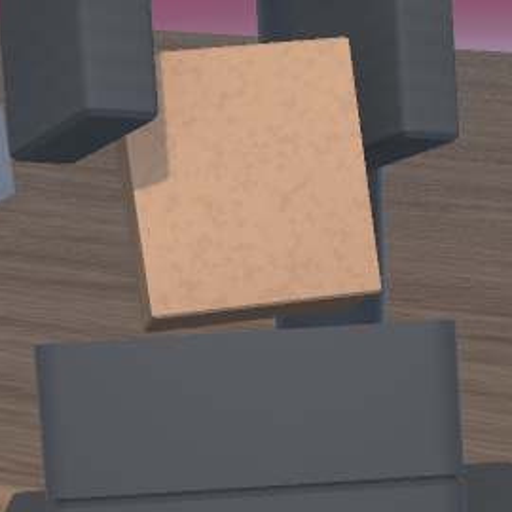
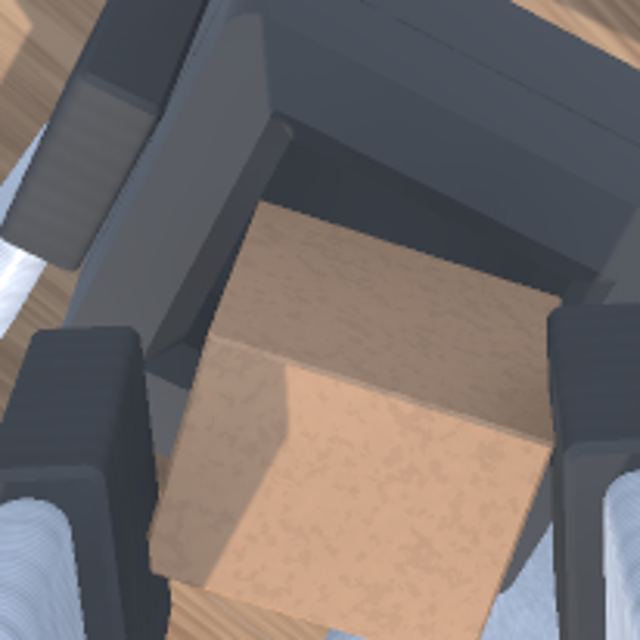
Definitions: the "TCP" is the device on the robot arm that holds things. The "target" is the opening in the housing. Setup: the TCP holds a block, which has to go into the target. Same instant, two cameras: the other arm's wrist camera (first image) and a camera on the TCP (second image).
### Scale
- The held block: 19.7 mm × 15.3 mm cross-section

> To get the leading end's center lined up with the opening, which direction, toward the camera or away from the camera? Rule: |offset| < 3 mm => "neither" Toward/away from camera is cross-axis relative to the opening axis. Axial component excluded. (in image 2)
neither
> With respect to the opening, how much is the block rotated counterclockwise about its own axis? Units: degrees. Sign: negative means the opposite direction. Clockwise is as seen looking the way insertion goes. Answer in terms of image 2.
10.5
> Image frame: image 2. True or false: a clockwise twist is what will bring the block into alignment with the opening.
True
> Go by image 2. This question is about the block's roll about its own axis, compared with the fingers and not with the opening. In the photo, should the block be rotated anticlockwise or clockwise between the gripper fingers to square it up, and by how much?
It should be rotated 20.4° anticlockwise between the fingers.
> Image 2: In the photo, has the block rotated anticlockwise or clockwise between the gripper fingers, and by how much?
It has rotated 20.4° clockwise between the fingers.
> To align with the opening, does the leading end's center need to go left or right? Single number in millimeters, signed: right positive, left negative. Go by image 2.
-0.1
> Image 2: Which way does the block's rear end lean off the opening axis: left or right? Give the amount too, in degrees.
3.9° left
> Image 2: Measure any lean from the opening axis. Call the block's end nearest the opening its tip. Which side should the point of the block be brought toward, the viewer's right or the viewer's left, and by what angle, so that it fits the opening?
The viewer's left, 3.9°
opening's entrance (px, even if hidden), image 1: (254, 342)
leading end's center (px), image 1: (257, 313)
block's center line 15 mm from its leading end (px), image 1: (233, 144)
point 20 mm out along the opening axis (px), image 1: (238, 116)
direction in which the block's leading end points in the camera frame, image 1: [0.13, 0.99, 0.10]
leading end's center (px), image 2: (376, 354)
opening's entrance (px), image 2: (375, 324)
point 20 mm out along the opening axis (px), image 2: (368, 469)
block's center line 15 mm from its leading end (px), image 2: (353, 457)
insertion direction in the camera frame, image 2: [-0.04, -0.46, 0.89]
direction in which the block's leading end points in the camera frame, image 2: [0.03, -0.44, 0.90]
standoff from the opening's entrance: 2.5 mm
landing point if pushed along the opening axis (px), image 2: (377, 338)
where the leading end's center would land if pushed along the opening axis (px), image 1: (259, 341)
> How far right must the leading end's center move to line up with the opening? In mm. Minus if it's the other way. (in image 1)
-0.5
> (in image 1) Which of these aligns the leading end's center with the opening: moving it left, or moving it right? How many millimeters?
0.5 mm left
